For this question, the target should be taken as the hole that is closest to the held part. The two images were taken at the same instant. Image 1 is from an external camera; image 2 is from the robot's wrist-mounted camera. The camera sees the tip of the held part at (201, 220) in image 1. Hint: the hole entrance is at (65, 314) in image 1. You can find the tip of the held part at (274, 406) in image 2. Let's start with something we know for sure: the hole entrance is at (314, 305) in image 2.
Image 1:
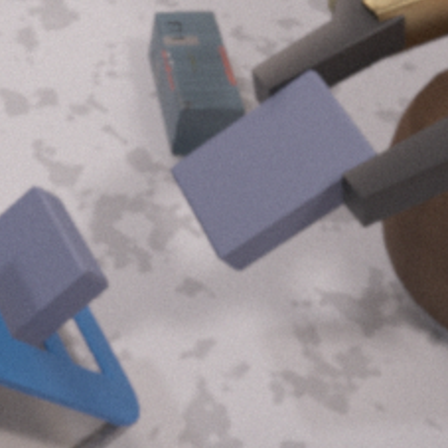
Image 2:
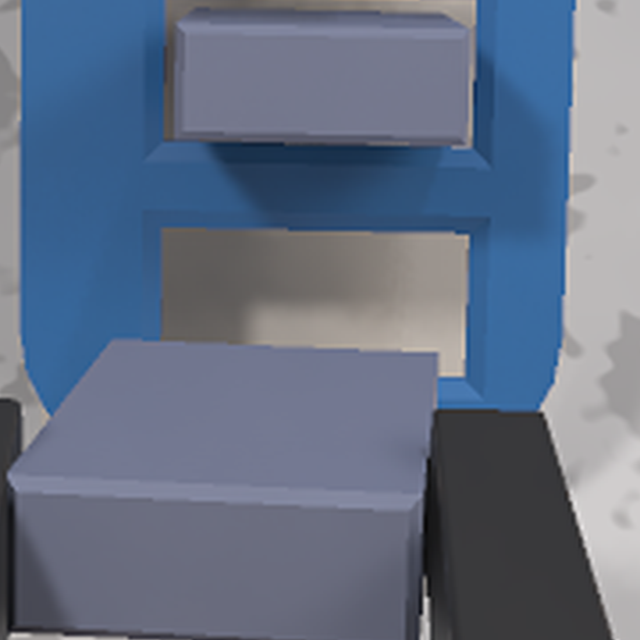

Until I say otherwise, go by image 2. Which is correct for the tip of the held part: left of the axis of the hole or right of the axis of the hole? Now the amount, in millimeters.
left, 3.8 mm
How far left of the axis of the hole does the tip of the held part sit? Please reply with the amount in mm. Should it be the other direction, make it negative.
3.8
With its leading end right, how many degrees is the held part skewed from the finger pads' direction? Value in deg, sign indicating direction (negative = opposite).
5
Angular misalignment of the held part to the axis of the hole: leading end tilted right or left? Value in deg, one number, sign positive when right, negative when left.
5
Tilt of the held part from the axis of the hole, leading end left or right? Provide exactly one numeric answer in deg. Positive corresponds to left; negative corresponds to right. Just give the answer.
-5
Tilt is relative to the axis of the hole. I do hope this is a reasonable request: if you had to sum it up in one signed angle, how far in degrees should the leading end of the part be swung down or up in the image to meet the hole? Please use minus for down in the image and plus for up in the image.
-2°
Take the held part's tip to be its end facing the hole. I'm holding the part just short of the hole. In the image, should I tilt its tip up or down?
Down
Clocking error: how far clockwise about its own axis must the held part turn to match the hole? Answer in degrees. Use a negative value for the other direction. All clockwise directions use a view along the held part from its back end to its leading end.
0
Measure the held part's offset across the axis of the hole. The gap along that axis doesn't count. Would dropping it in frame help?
No
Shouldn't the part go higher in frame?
Yes
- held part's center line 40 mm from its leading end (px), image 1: (341, 125)
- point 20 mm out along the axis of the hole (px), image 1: (123, 265)
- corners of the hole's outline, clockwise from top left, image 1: (22, 257), (56, 274), (109, 373), (75, 359)
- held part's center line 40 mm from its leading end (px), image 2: (214, 556)
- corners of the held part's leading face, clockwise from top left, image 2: (124, 347), (428, 360), (425, 465), (123, 451)
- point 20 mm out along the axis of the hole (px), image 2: (316, 341)
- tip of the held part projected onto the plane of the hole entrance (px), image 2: (277, 317)
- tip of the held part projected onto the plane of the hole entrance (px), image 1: (74, 327)
